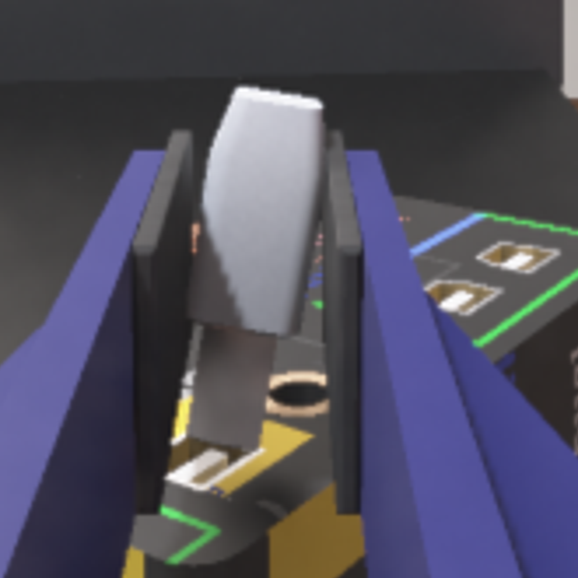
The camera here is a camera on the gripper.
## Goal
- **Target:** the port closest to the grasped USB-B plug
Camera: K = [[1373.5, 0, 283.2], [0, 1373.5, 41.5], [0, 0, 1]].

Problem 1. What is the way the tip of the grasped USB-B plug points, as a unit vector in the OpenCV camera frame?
[-0.16, 0.99, 0.04]
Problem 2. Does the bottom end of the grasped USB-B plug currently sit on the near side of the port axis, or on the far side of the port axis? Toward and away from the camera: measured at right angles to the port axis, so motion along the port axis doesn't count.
Near side
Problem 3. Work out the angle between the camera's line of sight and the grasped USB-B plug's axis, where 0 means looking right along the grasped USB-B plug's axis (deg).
71°
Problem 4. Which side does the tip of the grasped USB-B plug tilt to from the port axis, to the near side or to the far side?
Near side
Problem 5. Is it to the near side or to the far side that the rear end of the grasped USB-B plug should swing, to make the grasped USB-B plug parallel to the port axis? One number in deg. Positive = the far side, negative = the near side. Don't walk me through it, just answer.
-8
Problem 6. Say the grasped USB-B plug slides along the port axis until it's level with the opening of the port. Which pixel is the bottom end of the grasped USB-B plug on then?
(224, 471)
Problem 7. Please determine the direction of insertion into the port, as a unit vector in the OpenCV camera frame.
[0.03, 0.98, 0.19]
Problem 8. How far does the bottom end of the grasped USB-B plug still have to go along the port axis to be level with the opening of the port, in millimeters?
4 mm
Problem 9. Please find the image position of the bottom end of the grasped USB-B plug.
(222, 432)
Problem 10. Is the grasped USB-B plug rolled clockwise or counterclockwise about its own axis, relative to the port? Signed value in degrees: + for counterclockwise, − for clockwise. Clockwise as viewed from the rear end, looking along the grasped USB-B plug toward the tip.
37
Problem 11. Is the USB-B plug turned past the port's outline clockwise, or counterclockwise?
counterclockwise
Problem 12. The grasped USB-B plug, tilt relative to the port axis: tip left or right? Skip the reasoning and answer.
Left
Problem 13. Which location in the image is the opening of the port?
(198, 457)
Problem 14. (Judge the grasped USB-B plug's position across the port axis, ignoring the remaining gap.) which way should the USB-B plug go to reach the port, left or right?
left
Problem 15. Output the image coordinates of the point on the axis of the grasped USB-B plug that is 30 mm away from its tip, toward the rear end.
(272, 135)
